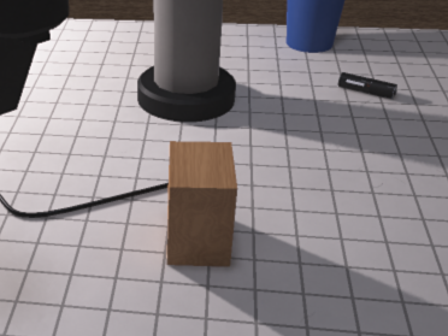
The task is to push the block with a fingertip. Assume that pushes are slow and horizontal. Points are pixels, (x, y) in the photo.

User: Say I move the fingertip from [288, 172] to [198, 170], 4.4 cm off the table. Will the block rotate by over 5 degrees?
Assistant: Yes
